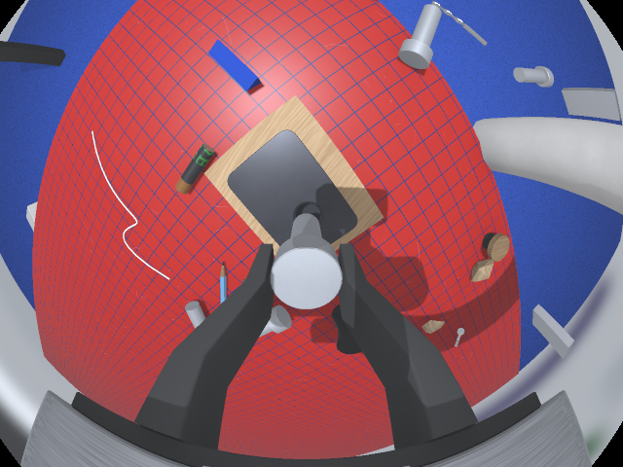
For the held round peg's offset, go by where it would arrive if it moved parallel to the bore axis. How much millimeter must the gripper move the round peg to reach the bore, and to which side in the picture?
2 mm to the right
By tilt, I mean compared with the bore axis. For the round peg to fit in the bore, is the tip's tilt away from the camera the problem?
Yes
